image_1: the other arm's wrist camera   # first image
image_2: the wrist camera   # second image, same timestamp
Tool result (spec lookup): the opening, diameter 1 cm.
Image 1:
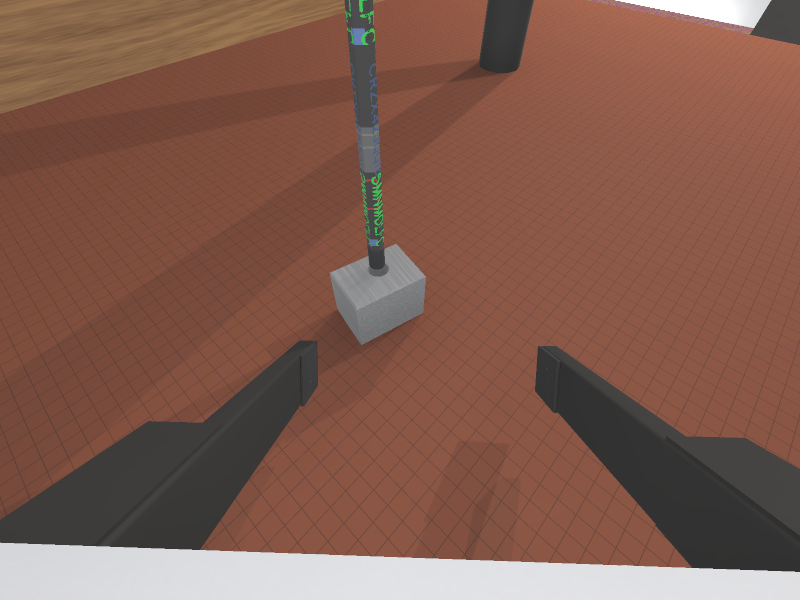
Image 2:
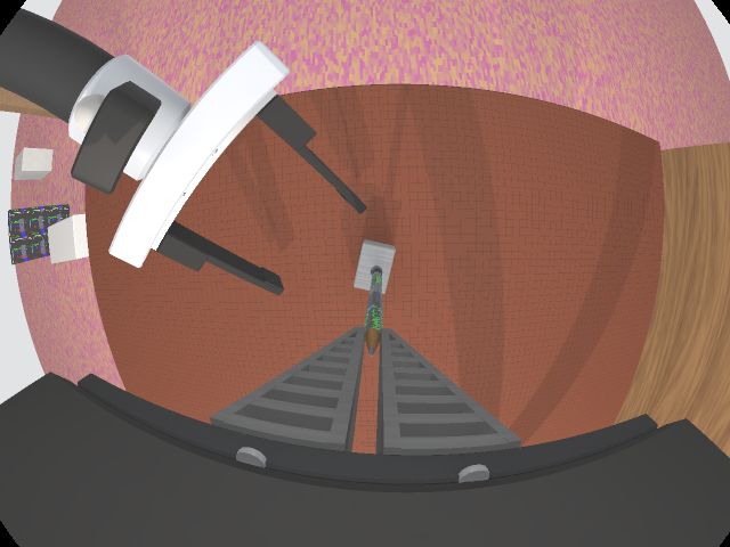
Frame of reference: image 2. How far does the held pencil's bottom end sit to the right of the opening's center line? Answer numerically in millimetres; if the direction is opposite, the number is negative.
0.8
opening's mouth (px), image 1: [378, 268]
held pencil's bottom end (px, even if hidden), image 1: [377, 265]
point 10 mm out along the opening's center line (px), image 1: [377, 254]
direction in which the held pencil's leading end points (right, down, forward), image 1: [0.00, 0.63, 0.78]
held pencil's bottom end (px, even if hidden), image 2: [377, 272]
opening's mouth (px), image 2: [376, 271]
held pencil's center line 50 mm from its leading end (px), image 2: [376, 287]
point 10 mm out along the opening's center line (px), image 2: [376, 274]
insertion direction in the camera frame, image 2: [0.04, -0.22, 0.97]
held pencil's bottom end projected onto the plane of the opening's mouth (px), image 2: [377, 271]
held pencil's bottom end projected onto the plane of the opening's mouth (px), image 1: [377, 267]
